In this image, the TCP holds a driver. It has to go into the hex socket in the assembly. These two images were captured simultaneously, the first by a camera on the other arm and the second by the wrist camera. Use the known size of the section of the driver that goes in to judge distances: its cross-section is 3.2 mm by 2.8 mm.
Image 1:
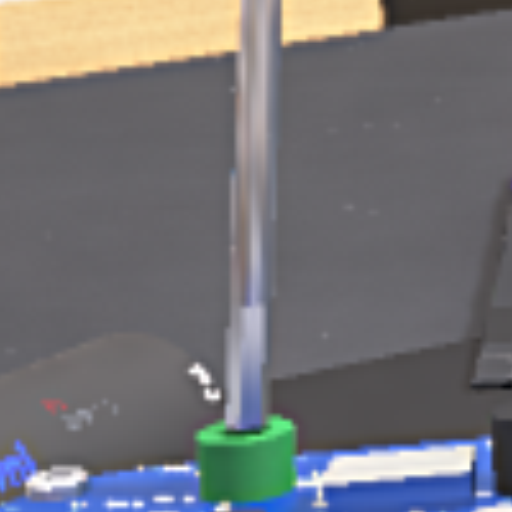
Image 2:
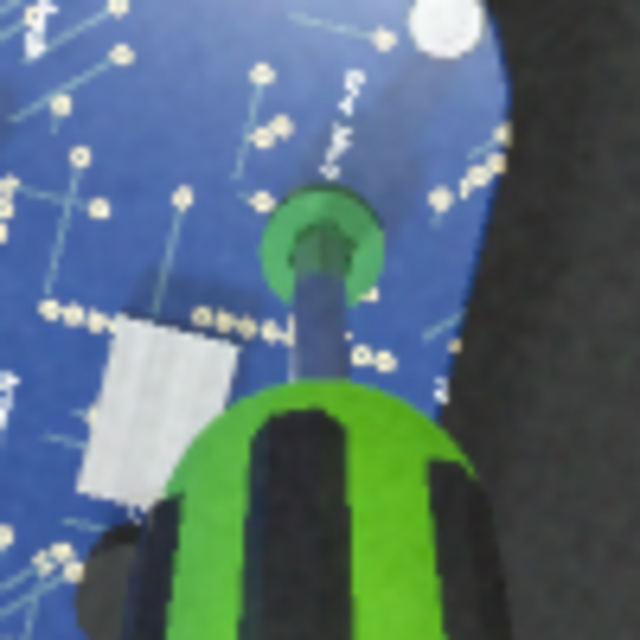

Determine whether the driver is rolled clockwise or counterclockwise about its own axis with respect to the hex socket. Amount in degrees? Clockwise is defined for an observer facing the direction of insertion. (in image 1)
Hard to tell from this view: somewhere between 8 deg counterclockwise and 36 deg counterclockwise. I'd look again from closer, or from another side.

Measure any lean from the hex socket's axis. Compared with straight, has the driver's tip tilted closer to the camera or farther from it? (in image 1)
Closer to the camera.

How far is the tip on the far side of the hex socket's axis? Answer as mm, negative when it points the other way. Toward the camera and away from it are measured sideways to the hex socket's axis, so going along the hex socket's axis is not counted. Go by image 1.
0

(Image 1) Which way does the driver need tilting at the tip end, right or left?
Right

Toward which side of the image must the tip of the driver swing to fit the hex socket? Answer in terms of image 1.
Right
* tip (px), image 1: (246, 427)
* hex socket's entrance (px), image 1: (244, 430)
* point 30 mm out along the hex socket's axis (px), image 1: (223, 57)
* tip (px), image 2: (319, 256)
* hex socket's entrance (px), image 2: (322, 253)
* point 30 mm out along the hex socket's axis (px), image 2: (309, 341)
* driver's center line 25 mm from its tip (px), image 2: (320, 370)
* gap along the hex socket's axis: 0 mm
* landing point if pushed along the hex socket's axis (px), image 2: (319, 256)
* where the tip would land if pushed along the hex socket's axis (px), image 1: (247, 430)

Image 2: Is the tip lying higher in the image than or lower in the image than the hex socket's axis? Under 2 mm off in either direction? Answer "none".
none

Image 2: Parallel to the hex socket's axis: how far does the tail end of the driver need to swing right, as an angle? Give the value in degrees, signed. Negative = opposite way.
-1
